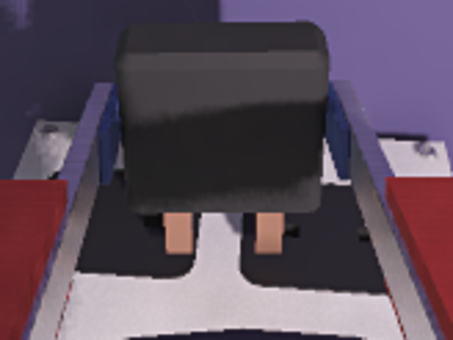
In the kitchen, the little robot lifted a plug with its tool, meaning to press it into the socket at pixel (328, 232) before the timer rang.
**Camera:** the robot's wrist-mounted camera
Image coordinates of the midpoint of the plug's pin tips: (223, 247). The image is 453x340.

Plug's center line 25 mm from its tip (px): (223, 172)
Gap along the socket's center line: 4.7 mm
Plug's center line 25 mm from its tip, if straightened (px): (223, 172)
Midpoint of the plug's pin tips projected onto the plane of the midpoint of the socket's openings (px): (224, 260)
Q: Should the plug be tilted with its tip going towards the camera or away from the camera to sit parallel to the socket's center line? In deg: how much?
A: 0.0°
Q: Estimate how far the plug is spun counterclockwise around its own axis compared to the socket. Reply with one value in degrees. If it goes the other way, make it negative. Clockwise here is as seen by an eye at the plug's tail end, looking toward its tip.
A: 5.5
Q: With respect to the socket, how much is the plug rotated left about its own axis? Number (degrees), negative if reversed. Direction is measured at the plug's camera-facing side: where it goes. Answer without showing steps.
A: -5.5
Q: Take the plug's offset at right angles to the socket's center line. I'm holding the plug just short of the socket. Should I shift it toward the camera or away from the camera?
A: I should shift it away from the camera.
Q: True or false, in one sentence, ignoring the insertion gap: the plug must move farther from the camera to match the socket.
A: True, it must move farther from the camera.
